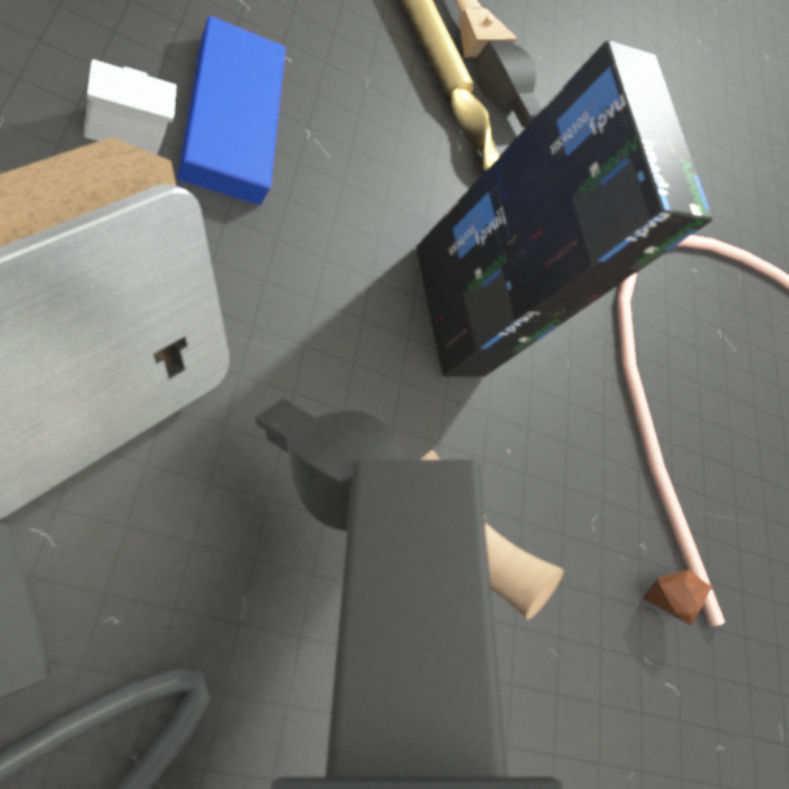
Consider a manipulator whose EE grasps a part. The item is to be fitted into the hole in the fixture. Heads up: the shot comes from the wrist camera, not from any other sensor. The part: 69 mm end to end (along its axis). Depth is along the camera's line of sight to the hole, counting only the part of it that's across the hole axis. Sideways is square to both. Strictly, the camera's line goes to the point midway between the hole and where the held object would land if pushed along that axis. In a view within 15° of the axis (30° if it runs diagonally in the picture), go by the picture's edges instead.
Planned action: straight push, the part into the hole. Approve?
Yes. It's lined up and straight, so slide it straight in.

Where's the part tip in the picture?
(270, 421)

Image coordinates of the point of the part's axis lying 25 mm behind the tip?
(356, 475)

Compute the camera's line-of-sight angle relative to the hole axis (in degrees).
44

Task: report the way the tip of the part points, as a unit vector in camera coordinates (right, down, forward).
[-0.77, -0.40, 0.49]

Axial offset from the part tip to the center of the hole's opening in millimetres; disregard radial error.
34 mm

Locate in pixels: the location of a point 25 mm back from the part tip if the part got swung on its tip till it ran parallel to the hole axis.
(356, 475)

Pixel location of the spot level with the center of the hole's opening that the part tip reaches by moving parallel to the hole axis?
(173, 359)
